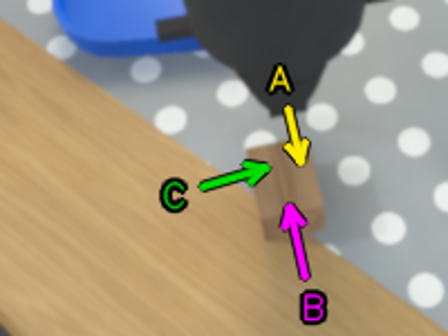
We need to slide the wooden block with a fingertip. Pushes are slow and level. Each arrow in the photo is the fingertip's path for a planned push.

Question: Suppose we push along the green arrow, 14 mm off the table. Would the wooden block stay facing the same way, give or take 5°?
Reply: No.
